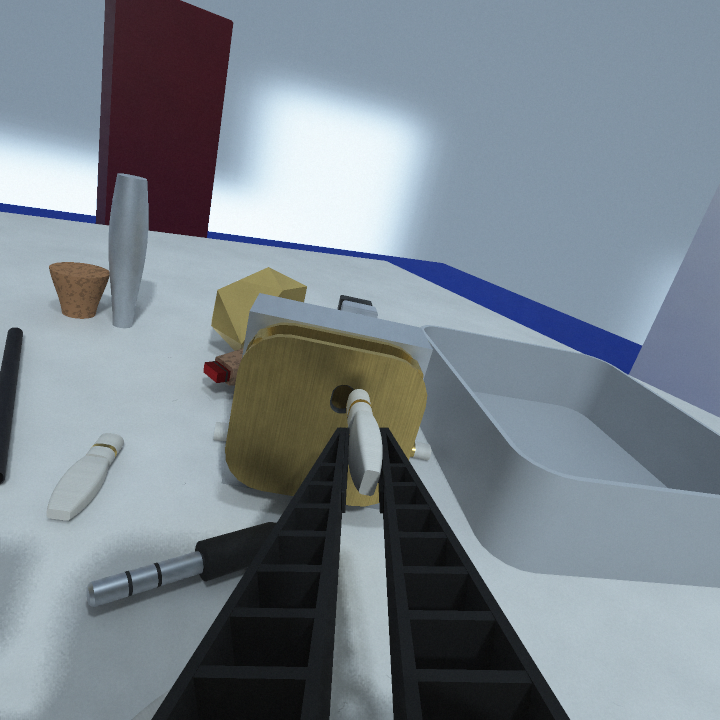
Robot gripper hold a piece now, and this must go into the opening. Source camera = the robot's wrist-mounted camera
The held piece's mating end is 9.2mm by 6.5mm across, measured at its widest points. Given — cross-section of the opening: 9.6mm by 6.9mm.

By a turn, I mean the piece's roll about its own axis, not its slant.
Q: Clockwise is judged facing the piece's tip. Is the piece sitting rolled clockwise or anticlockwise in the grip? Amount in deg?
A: anticlockwise, 15°
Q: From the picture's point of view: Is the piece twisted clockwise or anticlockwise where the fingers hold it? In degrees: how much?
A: clockwise, 15°
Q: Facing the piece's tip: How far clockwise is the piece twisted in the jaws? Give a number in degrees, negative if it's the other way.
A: -15
